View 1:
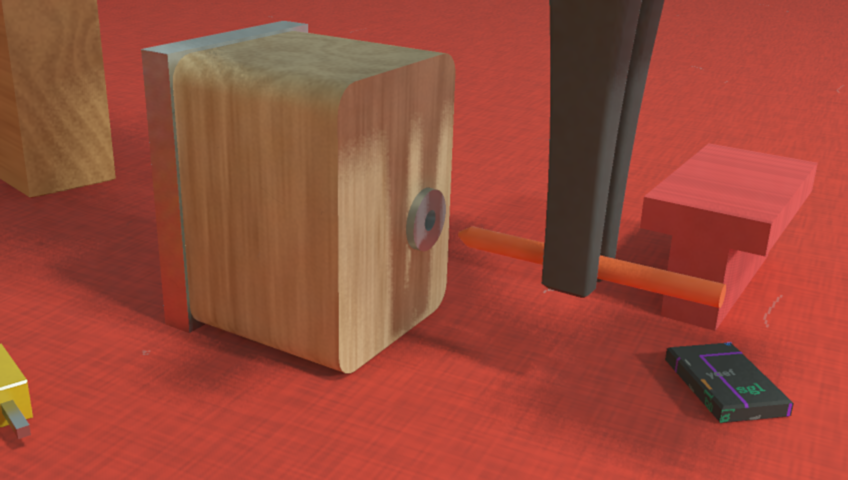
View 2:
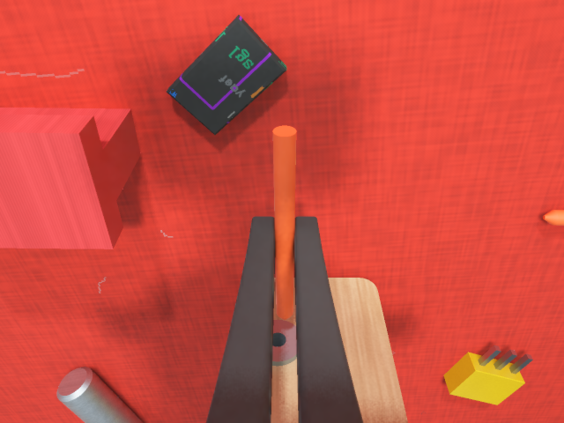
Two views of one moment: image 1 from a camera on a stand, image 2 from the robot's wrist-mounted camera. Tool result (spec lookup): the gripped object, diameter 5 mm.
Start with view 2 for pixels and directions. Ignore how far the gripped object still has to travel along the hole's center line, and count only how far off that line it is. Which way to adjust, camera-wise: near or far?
Near.
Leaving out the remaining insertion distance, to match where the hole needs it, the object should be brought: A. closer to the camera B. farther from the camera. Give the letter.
A
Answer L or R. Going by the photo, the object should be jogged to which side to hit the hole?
L
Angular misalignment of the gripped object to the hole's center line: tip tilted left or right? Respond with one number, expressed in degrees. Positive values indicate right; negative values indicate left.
0.0
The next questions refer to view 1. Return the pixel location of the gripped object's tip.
(459, 234)
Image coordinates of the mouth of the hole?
(430, 220)
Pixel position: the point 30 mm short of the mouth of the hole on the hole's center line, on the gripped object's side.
(543, 248)
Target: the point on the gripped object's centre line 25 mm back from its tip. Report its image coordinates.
(557, 257)
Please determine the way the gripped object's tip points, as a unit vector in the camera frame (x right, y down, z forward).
[-0.86, -0.21, 0.47]
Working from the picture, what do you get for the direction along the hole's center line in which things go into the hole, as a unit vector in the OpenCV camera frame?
[-0.86, -0.22, 0.46]
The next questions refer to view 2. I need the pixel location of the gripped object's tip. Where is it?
(284, 318)
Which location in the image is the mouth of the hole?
(277, 339)
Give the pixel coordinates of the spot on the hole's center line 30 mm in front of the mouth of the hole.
(276, 269)
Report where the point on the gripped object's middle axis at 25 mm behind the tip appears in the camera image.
(284, 257)
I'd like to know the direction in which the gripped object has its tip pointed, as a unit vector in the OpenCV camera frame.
[0.00, 0.79, 0.61]
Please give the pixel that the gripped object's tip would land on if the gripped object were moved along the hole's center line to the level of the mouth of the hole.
(284, 338)
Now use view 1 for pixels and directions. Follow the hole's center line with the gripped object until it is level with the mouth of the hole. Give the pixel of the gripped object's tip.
(425, 225)
